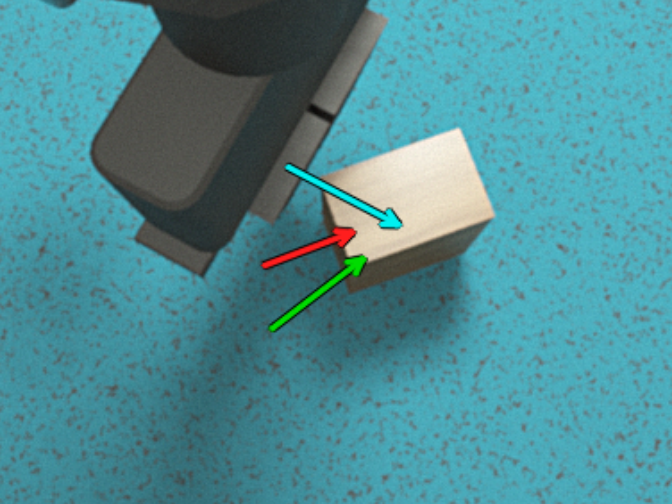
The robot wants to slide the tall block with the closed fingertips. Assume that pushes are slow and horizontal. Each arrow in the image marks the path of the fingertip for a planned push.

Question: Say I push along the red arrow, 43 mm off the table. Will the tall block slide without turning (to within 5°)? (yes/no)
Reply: yes
